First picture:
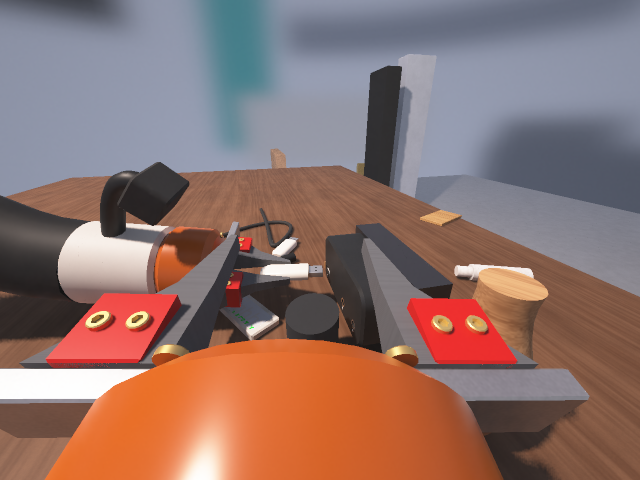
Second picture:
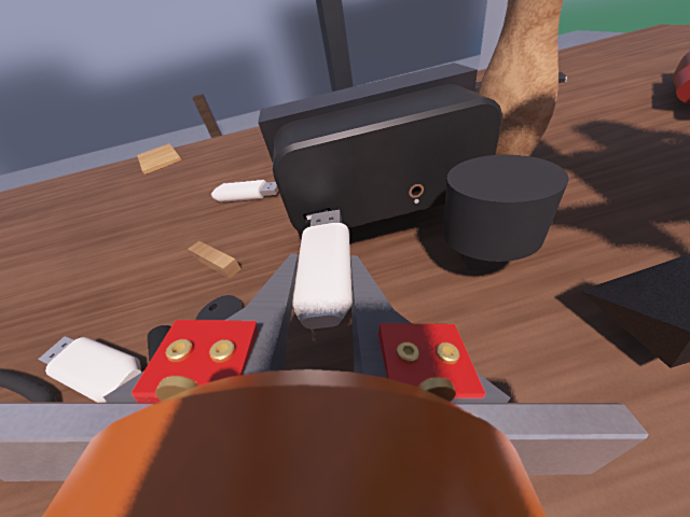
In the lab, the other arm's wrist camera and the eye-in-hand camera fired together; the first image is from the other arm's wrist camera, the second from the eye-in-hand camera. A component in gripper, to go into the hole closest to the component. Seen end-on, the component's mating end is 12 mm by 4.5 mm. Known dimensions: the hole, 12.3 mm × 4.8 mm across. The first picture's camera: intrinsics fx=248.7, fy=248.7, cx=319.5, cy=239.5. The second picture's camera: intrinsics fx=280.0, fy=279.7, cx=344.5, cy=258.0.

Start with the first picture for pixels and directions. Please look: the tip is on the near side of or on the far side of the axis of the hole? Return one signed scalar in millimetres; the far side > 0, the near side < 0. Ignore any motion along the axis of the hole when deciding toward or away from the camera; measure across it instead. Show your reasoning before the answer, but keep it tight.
The first picture: tip at [322, 271], hole at [328, 270]
The second picture: tip at [326, 216], hole at [317, 215]
Let g be the gap along the axis, d the offset away from the first picture's camera, and s the offset downward in the first picture
s ≈ 0.1 mm
In the first picture it looks 4.8 mm out along the axis: 0.98 g + 0.21 d = 4.8
In the second picture it looks 3.7 mm across the axis (right is positive): -0.8 d + 0.6 s = 3.7
Solving: g = 5.9 mm, d = -4.6 mm
Final answer: -4.6
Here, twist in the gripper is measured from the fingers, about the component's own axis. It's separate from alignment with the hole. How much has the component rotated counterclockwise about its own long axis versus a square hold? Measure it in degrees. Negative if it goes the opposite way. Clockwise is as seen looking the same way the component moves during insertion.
+14
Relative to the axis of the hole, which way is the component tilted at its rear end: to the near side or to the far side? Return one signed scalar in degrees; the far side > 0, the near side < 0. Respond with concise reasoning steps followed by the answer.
If it were straight, the component would be seen about 79° from end-on
It's seen about 87° from end-on
Its rear end leans 87 - 79 = 8° to the far side, so its tip points to the near side
Final answer: +8
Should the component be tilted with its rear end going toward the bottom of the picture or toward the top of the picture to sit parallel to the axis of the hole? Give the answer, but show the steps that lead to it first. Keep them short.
Tip at [322, 271]
50 mm back along its center line: [264, 273]
If it were straight, that would be at [263, 278]
The difference has a component of 5.0 px toward the top of the picture
At about 1.2 px/mm, that's 5.0 / 1.2 = 4.2 mm
Its rear end leans asin(4.2 / 50) = 5° that way, so its tip points toward the bottom of the picture
Final answer: down
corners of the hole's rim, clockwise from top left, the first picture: [326, 264], [329, 271], [329, 276], [326, 268]
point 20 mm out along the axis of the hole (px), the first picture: [305, 272]
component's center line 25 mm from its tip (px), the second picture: [324, 256]
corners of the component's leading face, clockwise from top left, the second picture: [311, 213], [339, 209], [341, 218], [314, 222]
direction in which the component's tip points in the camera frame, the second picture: [-0.02, -0.68, 0.73]
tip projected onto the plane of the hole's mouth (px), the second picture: [325, 208]
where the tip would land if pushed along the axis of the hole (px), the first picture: [329, 270]
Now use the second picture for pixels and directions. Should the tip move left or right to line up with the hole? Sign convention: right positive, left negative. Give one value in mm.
-3.8
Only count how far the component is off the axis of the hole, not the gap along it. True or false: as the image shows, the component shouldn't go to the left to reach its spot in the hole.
False
